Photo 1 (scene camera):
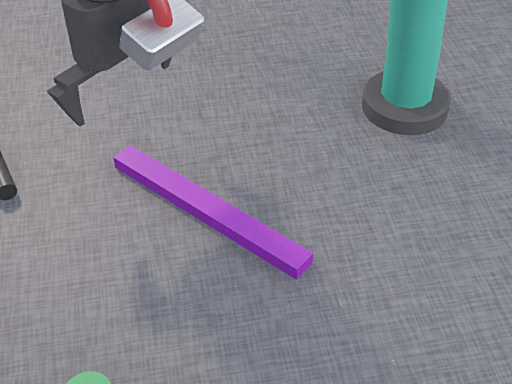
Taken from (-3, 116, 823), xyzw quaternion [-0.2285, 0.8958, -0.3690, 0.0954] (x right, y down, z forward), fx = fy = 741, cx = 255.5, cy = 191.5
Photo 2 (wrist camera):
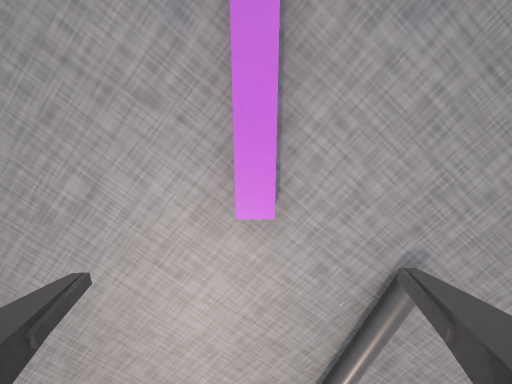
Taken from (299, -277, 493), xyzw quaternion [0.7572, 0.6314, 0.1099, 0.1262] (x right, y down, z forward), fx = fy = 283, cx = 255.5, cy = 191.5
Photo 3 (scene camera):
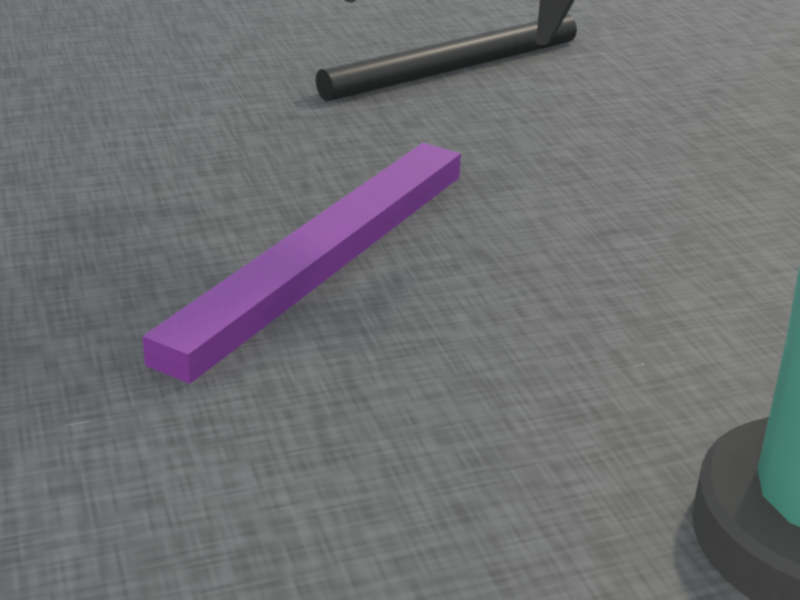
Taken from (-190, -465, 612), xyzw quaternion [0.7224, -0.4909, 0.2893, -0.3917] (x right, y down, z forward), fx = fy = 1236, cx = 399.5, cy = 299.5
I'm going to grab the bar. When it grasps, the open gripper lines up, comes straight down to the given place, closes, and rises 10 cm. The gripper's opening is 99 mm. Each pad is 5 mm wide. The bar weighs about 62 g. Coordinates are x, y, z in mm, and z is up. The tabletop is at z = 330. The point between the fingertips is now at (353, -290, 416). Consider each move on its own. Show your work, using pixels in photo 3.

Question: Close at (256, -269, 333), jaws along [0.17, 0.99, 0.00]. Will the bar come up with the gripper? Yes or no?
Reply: Open fingertips: (232, 227) and (415, 287)
Their height above the table: 3 mm
Way in: clear.
The fingers overlap it by 11 mm from their tips.
Width at the pads: 21 mm
Once gripped, the pads press on it head-on.
Weight: about 62 g
Center of mass: (323, 245), 3 mm horizontally from the middle of where it's gripped
The pads can hold that.
Answer: Yes

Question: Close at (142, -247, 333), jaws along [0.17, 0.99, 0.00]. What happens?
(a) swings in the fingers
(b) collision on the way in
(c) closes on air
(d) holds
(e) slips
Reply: Open fingertips: (53, 340) and (255, 422)
Their height above the table: 3 mm
Way in: clear.
Between the pads: nothing. They close 7 mm to the side of it.
Answer: c

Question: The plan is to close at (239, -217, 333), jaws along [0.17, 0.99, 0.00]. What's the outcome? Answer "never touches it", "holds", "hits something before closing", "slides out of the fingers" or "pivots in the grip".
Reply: Open fingertips: (115, 221) and (289, 281)
Their height above the table: 3 mm
Way in: a finger hits the bar at (294, 259).
Answer: hits something before closing

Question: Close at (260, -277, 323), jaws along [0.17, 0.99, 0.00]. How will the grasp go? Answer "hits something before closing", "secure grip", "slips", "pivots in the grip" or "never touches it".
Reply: Open fingertips: (252, 247) and (434, 308)
Their height above the table: -7 mm
Way in: a finger hits the table at (434, 295).
Answer: hits something before closing

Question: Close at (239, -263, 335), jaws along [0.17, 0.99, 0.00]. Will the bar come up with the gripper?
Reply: Open fingertips: (203, 236) and (389, 298)
Their height above the table: 5 mm
Way in: clear.
The fingers overlap it by 8 mm from their tips.
Width at the pads: 22 mm
Once gripped, the pads press on it head-on.
Weight: about 62 g
Center of mass: (323, 245), 21 mm horizontally from the middle of where it's gripped
The pads can hold that.
Answer: Yes

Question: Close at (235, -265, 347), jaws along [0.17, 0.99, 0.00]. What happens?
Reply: Open fingertips: (201, 218) and (390, 280)
Their height above the table: 17 mm
Way in: clear.
Between the pads: nothing. They close 3 mm short of it.
Answer: The fingers miss it, and close on air.

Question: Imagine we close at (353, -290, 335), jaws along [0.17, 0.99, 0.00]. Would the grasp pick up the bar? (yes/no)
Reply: Open fingertips: (352, 152) and (522, 199)
Their height above the table: 5 mm
Way in: clear.
The fingers overlap it by 9 mm from their tips.
Width at the pads: 22 mm
Once gripped, the pads press on it head-on.
Weight: about 62 g
Center of mass: (323, 245), 96 mm horizontally from the middle of where it's gripped
The pads can hold that.
Answer: yes

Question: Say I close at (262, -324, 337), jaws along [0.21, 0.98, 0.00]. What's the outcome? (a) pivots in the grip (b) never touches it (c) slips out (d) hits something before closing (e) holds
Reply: Open fingertips: (348, 237) and (540, 303)
Their height above the table: 7 mm
Way in: a finger hits the bar at (343, 225).
Answer: d
